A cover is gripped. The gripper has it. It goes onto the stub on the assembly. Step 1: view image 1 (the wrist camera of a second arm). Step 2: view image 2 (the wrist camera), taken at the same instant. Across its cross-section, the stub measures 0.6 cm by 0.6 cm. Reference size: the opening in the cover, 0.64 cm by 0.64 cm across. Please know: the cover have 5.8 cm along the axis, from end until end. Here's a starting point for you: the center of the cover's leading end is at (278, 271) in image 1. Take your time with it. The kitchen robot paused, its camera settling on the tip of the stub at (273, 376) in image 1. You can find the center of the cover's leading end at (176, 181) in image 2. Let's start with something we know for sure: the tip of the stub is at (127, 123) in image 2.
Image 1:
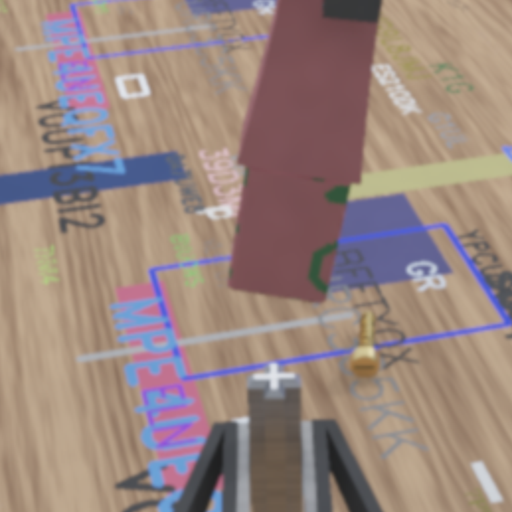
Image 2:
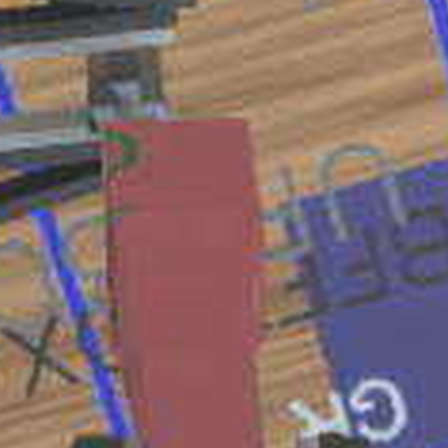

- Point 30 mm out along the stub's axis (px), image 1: (268, 125)
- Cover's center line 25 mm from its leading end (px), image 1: (319, 50)
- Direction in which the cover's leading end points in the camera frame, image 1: [-0.16, 0.79, 0.59]
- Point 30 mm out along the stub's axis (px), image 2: (135, 275)
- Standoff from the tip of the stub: 11.4 mm
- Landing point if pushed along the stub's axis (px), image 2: (171, 128)
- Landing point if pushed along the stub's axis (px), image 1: (279, 358)

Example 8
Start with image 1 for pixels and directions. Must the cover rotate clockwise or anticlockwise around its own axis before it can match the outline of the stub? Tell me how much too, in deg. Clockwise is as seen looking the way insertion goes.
Anticlockwise, 4°

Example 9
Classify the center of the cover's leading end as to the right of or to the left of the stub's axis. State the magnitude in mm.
Right, 0.7 mm

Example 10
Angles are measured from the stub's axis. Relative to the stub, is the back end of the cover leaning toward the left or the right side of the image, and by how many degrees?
Toward the right side, 10 degrees

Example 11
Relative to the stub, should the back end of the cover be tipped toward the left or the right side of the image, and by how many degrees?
Toward the left side, 10 degrees
